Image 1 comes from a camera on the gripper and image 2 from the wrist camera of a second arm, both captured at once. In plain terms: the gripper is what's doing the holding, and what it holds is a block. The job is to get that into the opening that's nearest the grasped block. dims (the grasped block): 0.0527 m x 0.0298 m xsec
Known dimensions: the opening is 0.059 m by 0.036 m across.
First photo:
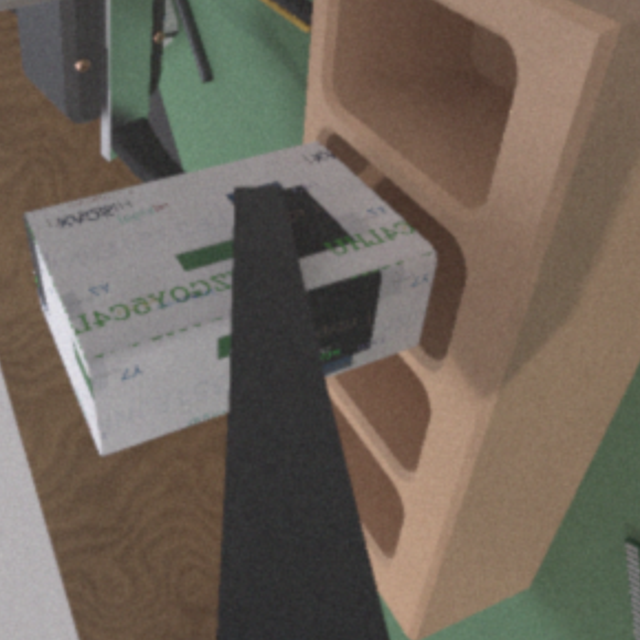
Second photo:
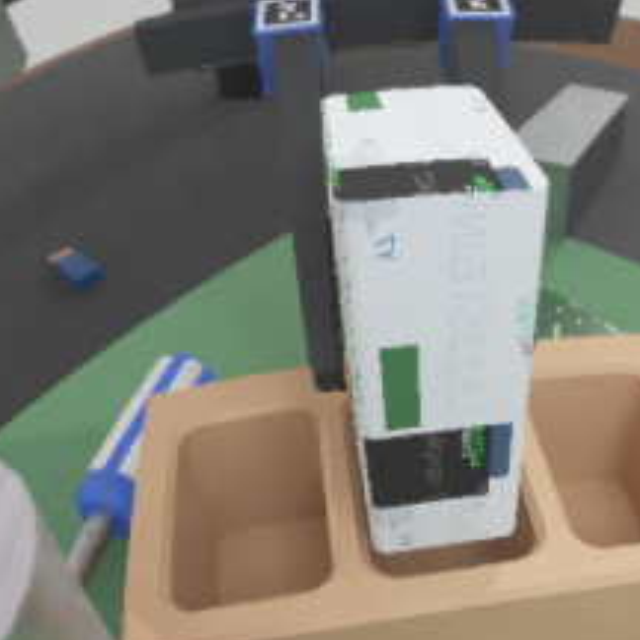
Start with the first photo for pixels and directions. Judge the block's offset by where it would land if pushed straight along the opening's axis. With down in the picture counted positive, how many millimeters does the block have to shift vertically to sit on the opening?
2 mm
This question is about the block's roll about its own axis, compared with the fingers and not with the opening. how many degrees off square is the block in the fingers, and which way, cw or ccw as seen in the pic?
2° ccw
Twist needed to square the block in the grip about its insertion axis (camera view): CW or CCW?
CW
